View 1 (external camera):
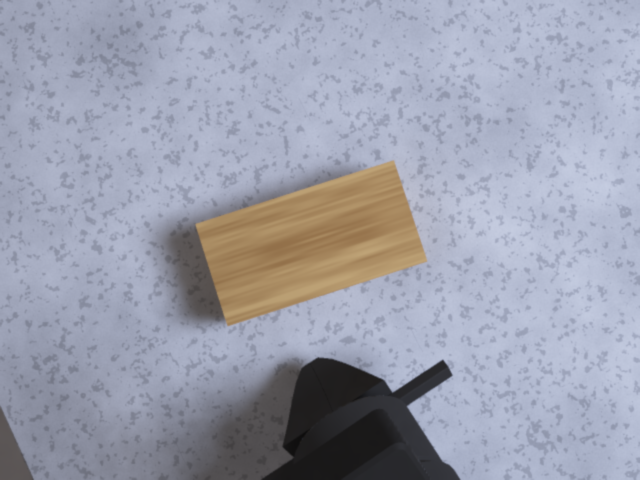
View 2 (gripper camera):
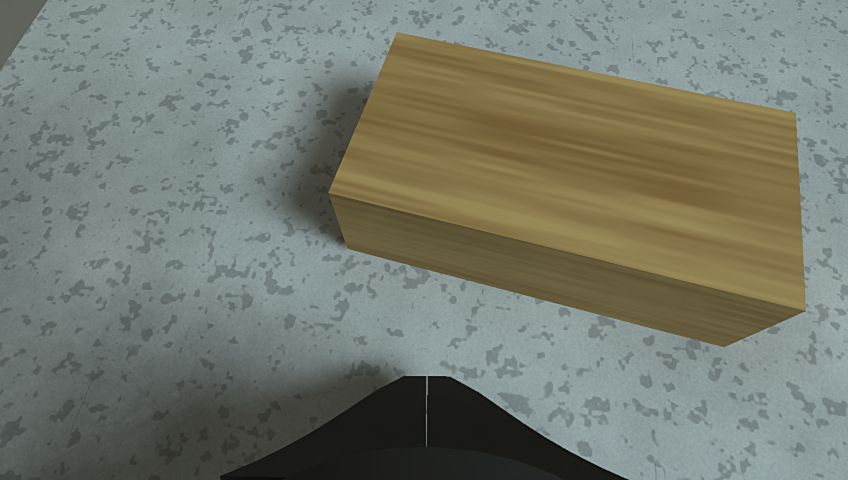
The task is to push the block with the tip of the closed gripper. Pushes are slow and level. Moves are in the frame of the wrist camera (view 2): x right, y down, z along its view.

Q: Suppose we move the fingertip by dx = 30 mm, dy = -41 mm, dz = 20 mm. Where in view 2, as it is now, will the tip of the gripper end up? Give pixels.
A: [530, 222]

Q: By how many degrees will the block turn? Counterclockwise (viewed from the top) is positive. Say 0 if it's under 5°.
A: 0

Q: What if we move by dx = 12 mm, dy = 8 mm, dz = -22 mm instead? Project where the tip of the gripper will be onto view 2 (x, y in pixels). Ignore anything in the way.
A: [486, 455]
